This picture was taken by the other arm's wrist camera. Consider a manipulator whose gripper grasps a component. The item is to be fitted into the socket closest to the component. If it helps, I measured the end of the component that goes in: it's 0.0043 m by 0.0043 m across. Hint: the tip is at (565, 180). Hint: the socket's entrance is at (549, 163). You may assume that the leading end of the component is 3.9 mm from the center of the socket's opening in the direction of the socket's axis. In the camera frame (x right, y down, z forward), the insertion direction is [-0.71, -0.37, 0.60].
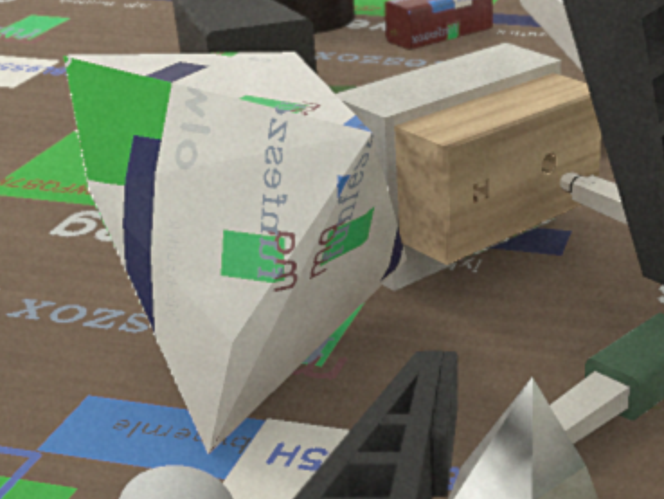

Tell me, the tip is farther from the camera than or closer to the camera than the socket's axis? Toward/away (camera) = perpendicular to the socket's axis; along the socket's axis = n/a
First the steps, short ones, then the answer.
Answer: Tip at (565, 180), socket at (549, 163)
Gap along the axis ≈ 3.9 mm
Pushed straight in, it lands at (552, 175)
Its miss has a component of 7.4 px farther from the camera
Scale that way ≈ 2.74 px/mm
Offset = 7.4 / 2.74 = 2.7 mm
=> Farther
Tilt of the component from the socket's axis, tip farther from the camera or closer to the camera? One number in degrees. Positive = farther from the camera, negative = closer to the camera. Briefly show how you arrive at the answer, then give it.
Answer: If it were straight, the component would be seen about 52° from end-on
It's seen about 52° from end-on
Its back end leans 52 - 52 = 0°
=> 0
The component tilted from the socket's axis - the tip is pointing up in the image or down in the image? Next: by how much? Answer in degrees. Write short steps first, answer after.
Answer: Tip at (565, 180)
10 mm back along its center line: (598, 193)
If it were straight, that would be at (598, 193)
The difference has a component of 0.0 px up in the image
At about 4.56 px/mm, that's 0.0 / 4.56 = 0.0 mm
Its back end leans asin(0.0 / 10) = 0° that way
=> 0°
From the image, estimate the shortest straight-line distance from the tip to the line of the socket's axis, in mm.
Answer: 3.5
